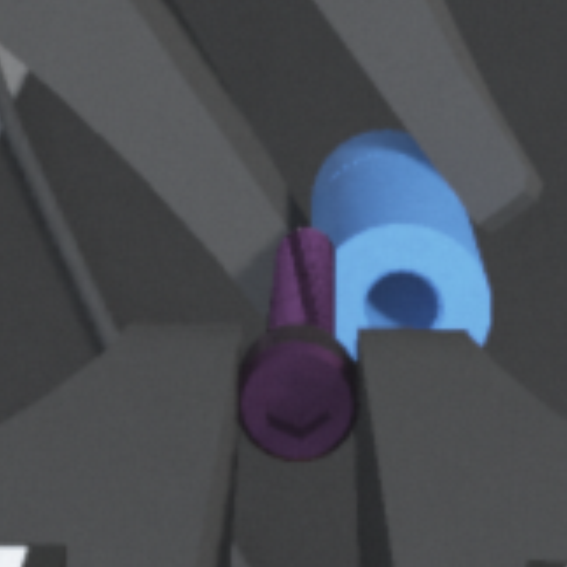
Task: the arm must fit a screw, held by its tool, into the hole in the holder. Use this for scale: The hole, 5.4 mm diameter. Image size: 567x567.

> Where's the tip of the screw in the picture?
[306, 255]
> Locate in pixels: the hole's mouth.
[401, 309]
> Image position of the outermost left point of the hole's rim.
[364, 311]
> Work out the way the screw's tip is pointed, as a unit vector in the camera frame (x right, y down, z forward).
[0.08, -0.14, 0.99]
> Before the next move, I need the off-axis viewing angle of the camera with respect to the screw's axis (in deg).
14
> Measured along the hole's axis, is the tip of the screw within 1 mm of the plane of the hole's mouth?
No
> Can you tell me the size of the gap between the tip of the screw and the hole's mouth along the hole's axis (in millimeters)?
11.6
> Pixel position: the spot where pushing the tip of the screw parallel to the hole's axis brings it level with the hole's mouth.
[306, 206]
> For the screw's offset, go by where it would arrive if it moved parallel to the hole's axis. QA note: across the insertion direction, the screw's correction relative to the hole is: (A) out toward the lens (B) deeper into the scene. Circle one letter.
B
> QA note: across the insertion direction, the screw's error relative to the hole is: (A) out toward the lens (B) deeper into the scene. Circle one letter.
A
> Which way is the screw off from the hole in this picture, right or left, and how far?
Left, 6.2 mm
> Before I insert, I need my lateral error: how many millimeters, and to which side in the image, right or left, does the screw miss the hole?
6.2 mm, left
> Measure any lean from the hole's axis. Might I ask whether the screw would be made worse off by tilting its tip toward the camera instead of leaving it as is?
No
